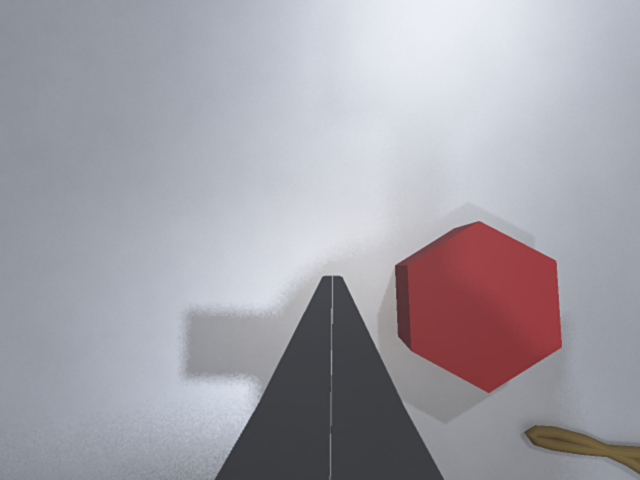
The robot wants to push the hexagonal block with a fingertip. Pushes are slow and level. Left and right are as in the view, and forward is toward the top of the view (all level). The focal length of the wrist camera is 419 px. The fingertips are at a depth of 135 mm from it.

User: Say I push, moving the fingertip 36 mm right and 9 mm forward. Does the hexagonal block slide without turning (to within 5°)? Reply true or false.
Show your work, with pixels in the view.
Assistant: The push goes from (332, 282) to (444, 252).
In the view, it goes mostly right.
The center of mass is at (469, 302).
The push's line passes above the center of mass.
Pushing right, above the center of mass, turns it clockwise.
Answer: false

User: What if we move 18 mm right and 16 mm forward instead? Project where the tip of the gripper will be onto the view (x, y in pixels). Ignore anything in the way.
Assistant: (388, 232)

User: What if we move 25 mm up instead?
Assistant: (332, 286)

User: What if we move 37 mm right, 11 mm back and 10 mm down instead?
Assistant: (440, 312)

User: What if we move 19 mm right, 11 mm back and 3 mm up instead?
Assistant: (391, 316)

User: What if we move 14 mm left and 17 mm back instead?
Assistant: (287, 334)
